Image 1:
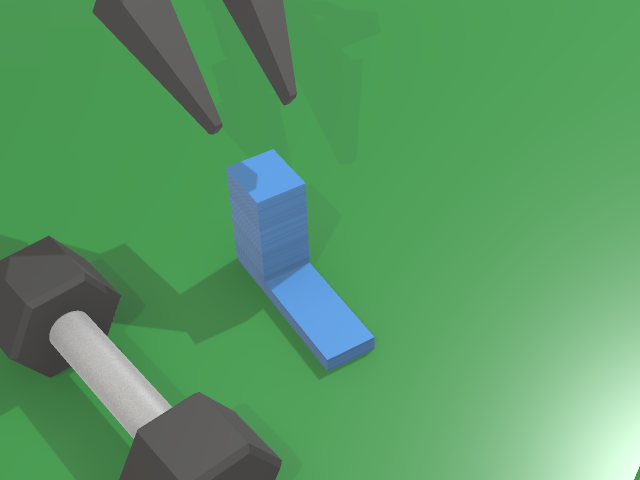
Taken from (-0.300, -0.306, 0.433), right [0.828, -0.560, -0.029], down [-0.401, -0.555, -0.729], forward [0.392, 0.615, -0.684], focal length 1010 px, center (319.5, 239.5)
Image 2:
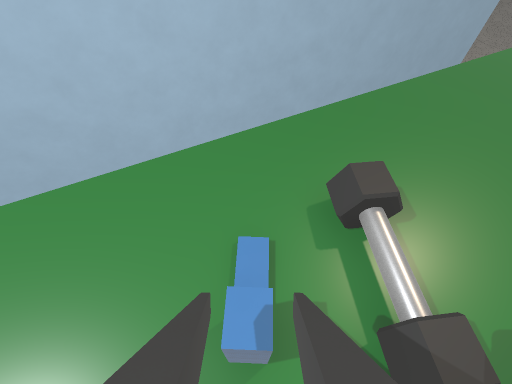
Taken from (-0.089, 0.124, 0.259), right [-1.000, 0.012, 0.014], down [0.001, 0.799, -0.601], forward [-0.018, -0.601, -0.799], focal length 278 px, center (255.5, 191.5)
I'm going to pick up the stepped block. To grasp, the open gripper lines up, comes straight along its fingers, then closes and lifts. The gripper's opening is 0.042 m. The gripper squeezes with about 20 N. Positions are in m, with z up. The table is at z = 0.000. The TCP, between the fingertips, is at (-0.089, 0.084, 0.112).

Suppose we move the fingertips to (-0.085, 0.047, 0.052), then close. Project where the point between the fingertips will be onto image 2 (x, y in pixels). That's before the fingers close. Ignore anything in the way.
(246, 274)

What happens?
It's held firmly, and lifts cleanly.

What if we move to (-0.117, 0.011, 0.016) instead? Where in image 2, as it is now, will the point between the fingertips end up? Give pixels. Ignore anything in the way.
(280, 251)

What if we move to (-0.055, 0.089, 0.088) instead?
(190, 325)

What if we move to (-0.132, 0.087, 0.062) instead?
(317, 329)

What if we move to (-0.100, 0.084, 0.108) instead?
(272, 304)

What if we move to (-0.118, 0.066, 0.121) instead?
(306, 262)

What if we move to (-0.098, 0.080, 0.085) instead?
(266, 308)

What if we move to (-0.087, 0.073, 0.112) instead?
(246, 281)

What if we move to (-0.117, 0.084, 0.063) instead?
(294, 324)
